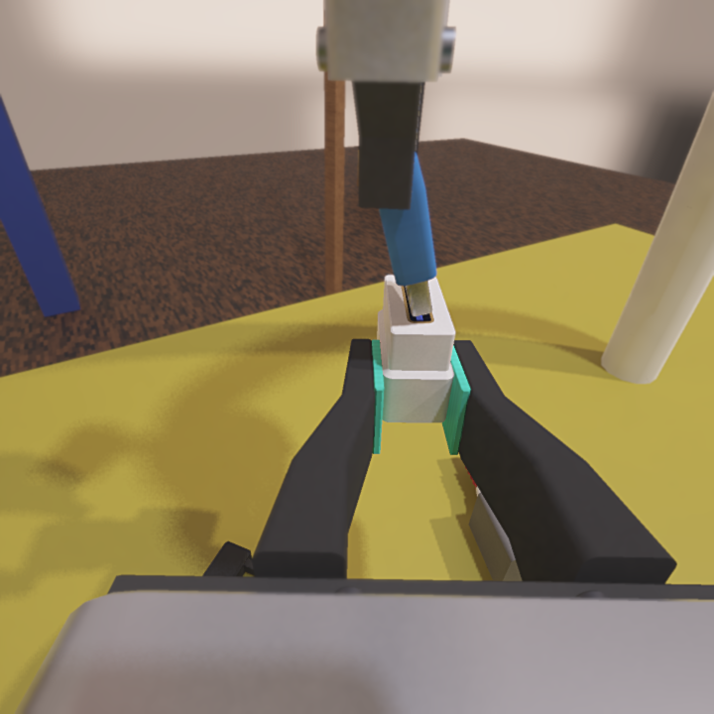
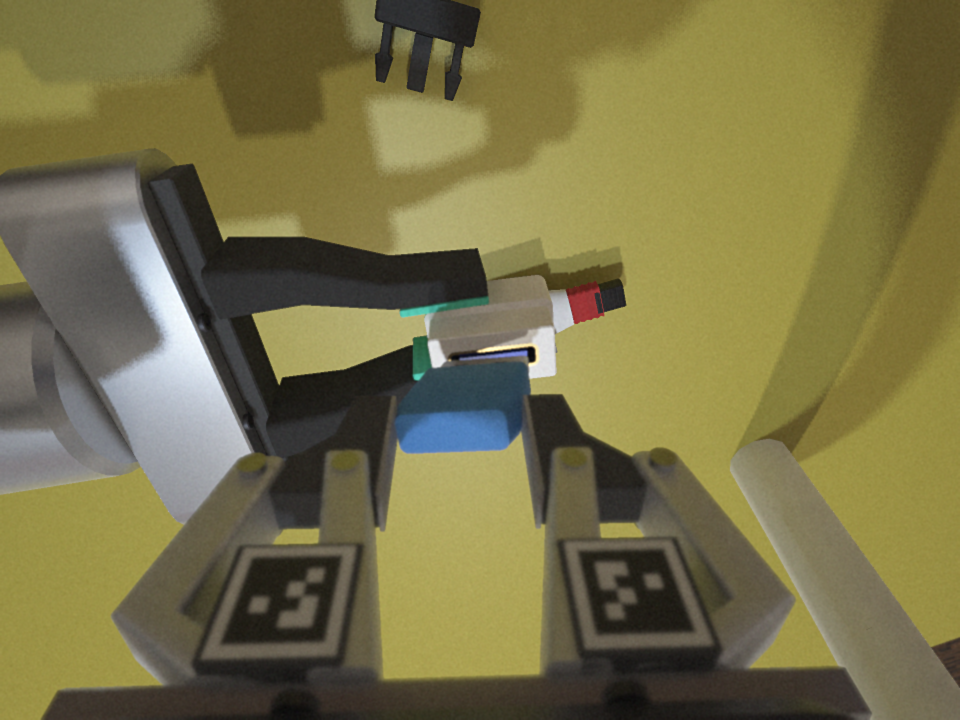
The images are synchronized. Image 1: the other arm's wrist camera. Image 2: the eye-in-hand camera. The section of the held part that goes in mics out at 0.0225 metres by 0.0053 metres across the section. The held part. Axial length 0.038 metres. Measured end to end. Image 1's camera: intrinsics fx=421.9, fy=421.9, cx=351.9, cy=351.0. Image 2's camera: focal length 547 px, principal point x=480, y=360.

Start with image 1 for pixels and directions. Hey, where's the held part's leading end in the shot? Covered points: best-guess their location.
x=415, y=287
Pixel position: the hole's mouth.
x=416, y=300
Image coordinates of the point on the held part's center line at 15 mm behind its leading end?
x=406, y=239
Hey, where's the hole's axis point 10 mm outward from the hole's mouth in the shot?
x=419, y=266
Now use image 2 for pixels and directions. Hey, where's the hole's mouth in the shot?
x=493, y=358
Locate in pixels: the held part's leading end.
x=485, y=367
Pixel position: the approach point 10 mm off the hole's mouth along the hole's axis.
x=495, y=380
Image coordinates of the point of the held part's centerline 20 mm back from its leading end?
x=469, y=397
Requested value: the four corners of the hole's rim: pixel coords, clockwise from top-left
x=449, y=355, x=535, y=345, x=536, y=362, x=452, y=372
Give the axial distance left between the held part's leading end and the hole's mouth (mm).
5
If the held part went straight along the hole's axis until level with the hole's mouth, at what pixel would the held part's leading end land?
x=484, y=357
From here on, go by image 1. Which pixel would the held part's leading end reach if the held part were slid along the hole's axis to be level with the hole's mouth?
x=413, y=304
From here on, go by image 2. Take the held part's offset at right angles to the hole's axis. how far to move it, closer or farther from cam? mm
farther, 1 mm
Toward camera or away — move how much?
1 mm away from the camera.
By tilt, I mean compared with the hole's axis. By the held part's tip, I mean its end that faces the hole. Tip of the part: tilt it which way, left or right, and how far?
12° to the left
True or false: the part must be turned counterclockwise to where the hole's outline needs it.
False
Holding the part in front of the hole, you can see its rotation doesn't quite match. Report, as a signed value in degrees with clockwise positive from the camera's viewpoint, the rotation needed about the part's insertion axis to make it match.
+3 degrees
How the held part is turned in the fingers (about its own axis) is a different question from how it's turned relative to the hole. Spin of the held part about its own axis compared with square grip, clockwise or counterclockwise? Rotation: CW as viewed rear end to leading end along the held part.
counterclockwise
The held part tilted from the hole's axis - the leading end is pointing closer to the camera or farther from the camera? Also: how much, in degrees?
15 degrees farther
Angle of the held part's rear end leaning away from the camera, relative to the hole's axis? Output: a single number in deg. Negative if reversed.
-15
